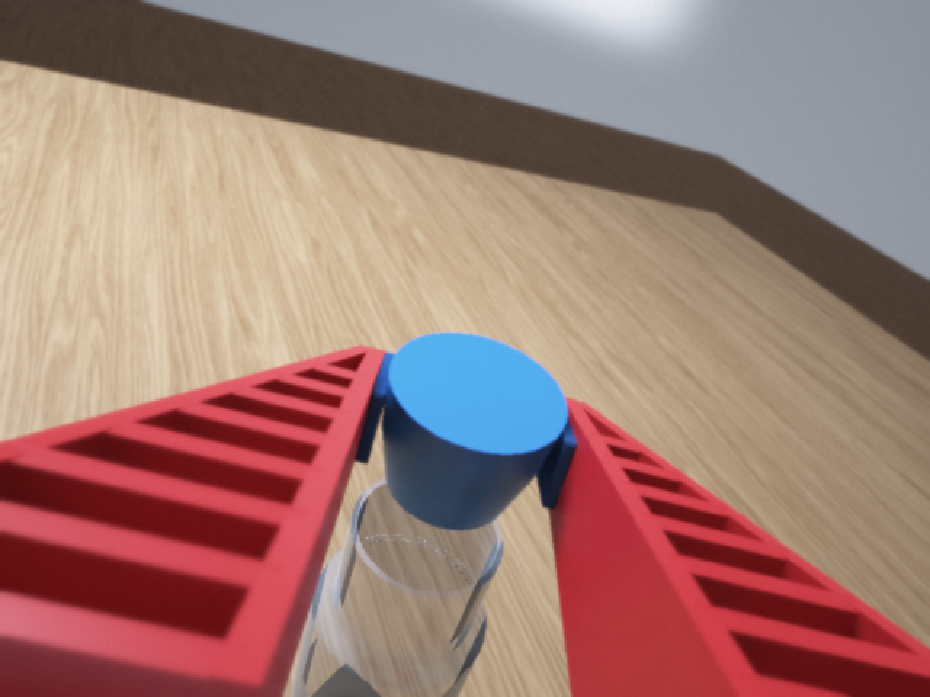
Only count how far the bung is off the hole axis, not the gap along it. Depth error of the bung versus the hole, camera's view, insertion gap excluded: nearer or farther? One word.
nearer

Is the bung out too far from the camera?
No
